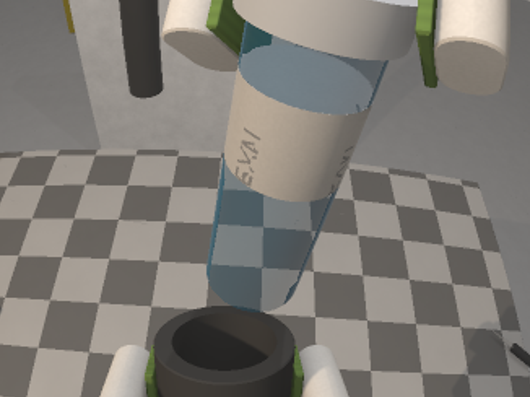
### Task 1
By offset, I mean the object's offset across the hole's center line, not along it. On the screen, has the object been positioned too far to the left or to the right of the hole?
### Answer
It has been positioned too far to the right.

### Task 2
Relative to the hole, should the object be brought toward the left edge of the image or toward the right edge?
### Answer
It should be brought toward the left edge.

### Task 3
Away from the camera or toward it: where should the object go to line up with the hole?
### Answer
Toward it

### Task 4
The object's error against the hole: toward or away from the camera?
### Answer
Away

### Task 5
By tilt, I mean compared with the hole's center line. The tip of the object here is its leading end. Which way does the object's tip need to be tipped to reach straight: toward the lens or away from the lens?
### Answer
Toward the lens, by 28°.

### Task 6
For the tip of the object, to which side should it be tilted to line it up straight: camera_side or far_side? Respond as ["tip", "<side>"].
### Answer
["tip", "camera_side"]

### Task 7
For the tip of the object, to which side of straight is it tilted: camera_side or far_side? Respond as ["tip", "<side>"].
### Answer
["tip", "far_side"]

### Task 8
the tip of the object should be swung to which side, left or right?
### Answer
right

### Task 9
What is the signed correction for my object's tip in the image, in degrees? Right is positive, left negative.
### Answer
8°
